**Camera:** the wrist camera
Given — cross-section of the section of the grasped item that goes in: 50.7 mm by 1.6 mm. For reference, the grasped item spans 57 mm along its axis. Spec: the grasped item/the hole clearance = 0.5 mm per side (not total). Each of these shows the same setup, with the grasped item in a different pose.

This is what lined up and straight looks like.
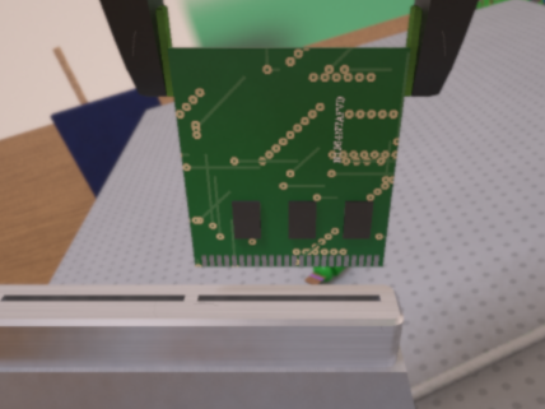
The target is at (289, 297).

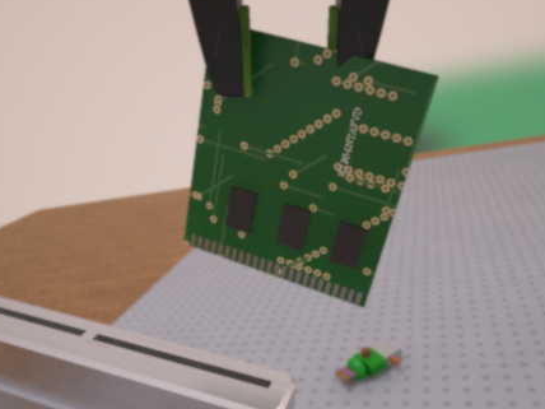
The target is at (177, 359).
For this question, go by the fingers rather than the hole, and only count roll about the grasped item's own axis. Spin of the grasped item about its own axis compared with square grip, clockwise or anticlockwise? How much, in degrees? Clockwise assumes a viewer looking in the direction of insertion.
Clockwise, 19°
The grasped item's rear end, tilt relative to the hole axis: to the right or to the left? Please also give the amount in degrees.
Right, 8°
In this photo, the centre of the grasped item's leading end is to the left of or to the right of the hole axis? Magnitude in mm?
Right, 24.1 mm
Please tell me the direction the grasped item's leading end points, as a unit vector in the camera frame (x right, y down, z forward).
[-0.20, 0.89, 0.42]

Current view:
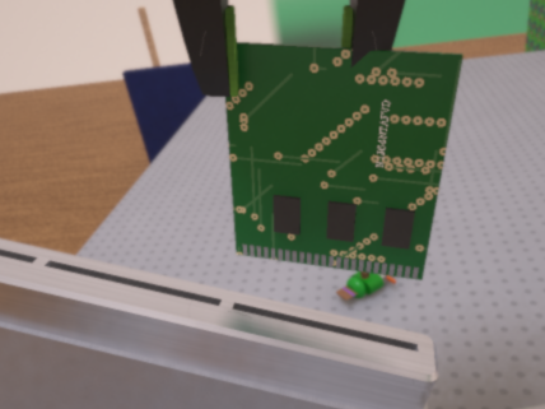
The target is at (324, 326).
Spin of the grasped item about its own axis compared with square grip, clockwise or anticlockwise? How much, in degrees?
Clockwise, 13°
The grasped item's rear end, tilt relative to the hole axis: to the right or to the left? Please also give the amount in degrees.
Left, 8°
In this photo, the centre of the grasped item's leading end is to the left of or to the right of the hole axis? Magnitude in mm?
Left, 3.2 mm
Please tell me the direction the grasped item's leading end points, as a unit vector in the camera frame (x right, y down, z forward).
[0.00, 0.85, 0.53]

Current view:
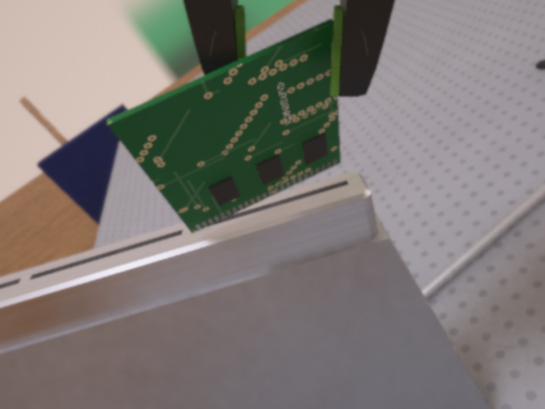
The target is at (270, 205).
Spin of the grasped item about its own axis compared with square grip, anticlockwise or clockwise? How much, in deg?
Anticlockwise, 25°
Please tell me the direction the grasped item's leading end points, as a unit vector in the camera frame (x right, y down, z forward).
[0.12, 0.40, 0.91]

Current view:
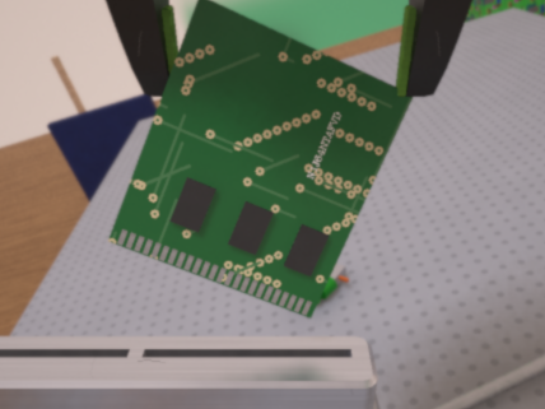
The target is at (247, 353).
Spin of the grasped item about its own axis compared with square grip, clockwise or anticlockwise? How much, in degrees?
Anticlockwise, 4°
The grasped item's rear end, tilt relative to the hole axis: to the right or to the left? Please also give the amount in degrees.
Right, 26°
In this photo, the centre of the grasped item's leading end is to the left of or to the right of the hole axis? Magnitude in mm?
Left, 6.9 mm
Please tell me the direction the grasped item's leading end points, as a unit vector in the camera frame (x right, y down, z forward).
[-0.40, 0.90, 0.17]
